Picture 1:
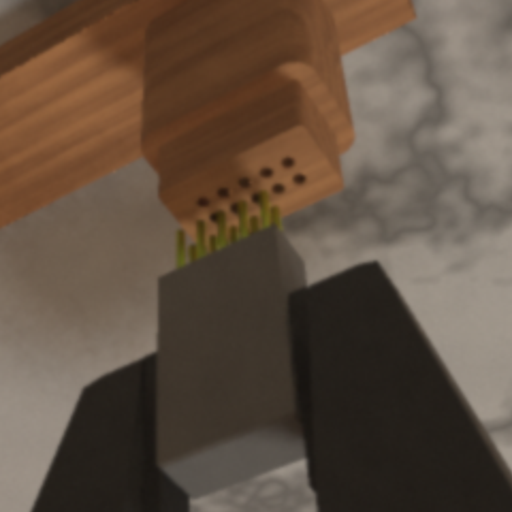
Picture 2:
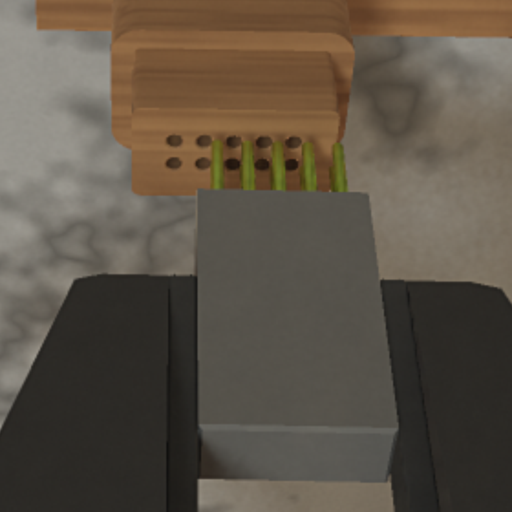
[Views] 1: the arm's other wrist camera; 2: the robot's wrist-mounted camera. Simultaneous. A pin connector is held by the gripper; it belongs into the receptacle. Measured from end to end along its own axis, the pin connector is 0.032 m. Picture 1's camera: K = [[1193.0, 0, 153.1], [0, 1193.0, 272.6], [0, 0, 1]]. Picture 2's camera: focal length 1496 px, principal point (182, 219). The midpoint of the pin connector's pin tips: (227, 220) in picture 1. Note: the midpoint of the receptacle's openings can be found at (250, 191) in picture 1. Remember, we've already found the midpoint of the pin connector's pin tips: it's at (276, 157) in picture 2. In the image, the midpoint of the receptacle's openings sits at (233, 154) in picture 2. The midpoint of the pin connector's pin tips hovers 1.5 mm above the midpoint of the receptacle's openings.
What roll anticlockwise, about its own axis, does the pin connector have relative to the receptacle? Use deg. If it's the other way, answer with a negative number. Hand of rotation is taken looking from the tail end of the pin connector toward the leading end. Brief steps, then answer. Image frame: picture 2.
Across its leading end, its midline runs from (210, 155) to (341, 158)
Matched to the receptacle, that would run from (210, 155) to (341, 158)
So it's rolled about 0°
Answer: 0
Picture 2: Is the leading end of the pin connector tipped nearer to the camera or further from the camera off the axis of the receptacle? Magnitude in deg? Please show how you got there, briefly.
If it were straight, the pin connector would be seen about 41° from end-on
It's seen about 41° from end-on
Its tail end leans 41 - 41 = 0°
Answer: 0 degrees
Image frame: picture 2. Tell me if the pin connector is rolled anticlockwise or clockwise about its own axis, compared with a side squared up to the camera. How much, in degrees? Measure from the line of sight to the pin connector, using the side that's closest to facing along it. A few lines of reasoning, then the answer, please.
Across its leading end, its midline runs from (210, 155) to (341, 158)
Square to the camera, that would run from (210, 161) to (341, 152)
So it's rolled about 7° clockwise
Answer: 7 degrees clockwise
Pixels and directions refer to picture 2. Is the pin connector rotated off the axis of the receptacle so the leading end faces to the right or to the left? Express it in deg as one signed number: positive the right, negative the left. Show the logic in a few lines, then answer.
Leading end at (276, 157)
30 mm back along its center line: (294, 437)
If it were straight, that would be at (298, 437)
The difference has a component of 4.6 px to the left
At about 14.26 px/mm, that's 4.6 / 14.26 = 0.3 mm
Its tail end leans asin(0.3 / 30) = 1° that way, so its leading end points to the right
Answer: 1
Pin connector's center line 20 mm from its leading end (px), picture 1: (236, 360)
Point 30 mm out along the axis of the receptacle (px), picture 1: (266, 411)
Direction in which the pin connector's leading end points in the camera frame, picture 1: [0.00, -0.69, 0.73]
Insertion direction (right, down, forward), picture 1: [0.01, -0.69, 0.72]
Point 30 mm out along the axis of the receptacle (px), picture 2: (246, 429)
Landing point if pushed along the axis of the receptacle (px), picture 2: (275, 145)
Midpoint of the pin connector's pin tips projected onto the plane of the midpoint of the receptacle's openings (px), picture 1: (226, 211)
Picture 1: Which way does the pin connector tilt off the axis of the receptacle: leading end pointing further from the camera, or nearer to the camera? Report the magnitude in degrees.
0 degrees
